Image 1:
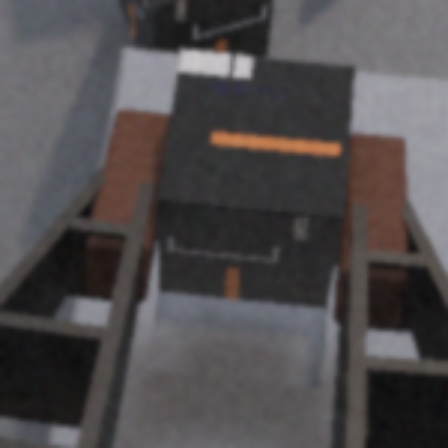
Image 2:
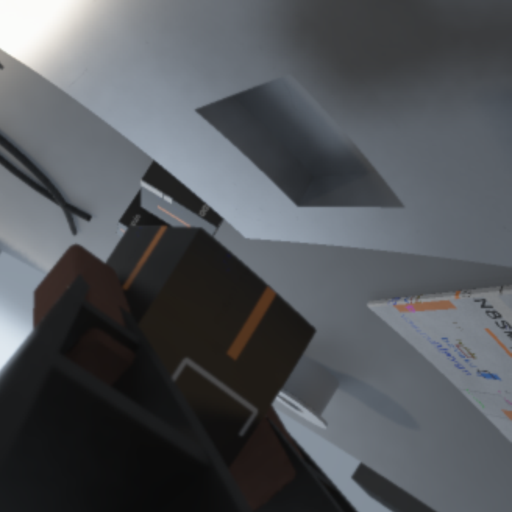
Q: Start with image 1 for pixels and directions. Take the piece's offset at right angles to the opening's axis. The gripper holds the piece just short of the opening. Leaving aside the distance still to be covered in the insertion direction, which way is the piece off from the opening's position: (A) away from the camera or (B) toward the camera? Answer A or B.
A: A

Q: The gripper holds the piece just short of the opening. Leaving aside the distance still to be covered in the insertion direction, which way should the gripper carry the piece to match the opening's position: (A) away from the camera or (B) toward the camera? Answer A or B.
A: B
